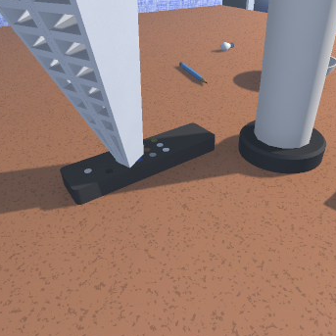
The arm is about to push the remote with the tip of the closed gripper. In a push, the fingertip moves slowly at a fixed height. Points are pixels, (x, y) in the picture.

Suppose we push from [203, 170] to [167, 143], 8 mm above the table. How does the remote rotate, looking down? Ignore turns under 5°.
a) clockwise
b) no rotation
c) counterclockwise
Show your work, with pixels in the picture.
In the picture, it goes mostly left.
The center of mass is at [144, 157].
The push's line passes above the center of mass.
Pushing left, above the center of mass, turns it counterclockwise.
Answer: c
